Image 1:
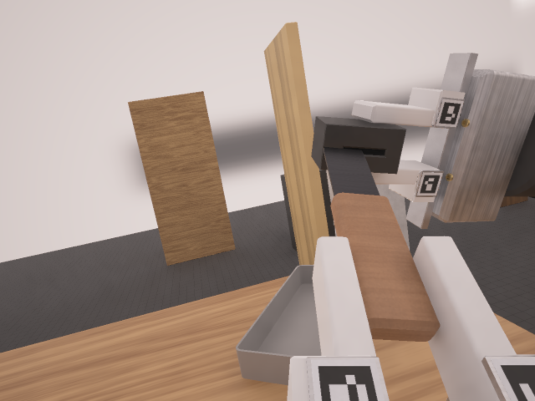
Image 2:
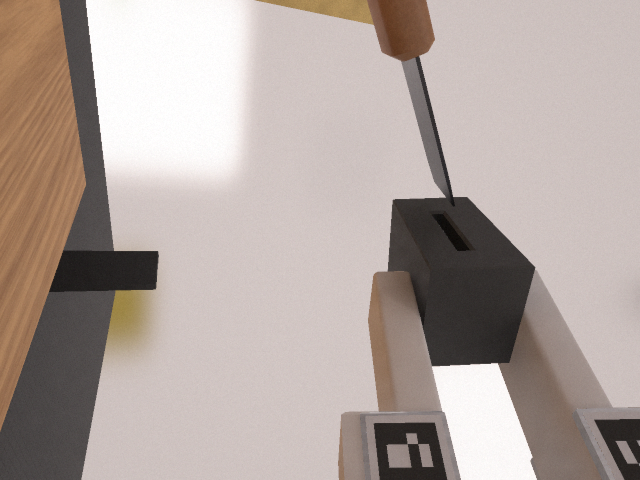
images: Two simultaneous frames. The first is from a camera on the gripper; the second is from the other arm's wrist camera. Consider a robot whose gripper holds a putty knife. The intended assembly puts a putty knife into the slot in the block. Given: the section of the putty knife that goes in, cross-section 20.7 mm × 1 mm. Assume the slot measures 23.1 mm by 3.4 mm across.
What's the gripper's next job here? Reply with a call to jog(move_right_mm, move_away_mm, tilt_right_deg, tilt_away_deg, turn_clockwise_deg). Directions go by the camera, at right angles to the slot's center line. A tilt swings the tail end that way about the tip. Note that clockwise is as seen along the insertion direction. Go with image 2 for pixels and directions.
jog(3.1, -13.4, 19, 7, -2)
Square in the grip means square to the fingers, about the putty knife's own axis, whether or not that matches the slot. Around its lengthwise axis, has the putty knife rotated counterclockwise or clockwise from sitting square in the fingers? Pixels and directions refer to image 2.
clockwise
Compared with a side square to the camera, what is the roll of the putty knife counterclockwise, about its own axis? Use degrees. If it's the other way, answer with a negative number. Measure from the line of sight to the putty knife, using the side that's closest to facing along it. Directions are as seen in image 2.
10
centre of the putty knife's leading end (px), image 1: [342, 148]
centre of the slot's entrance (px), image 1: [364, 151]
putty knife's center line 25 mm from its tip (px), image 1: [351, 178]
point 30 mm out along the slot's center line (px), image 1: [384, 166]
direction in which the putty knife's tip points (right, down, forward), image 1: [0.00, -0.65, 0.76]
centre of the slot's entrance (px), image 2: [450, 228]
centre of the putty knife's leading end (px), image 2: [443, 193]
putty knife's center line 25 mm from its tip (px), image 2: [423, 113]
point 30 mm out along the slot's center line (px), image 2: [466, 117]
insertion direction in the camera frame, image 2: [0.02, 0.89, 0.46]
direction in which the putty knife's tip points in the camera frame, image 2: [0.36, 0.83, 0.44]
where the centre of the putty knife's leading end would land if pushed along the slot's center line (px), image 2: [441, 208]
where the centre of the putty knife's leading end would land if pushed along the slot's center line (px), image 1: [340, 146]
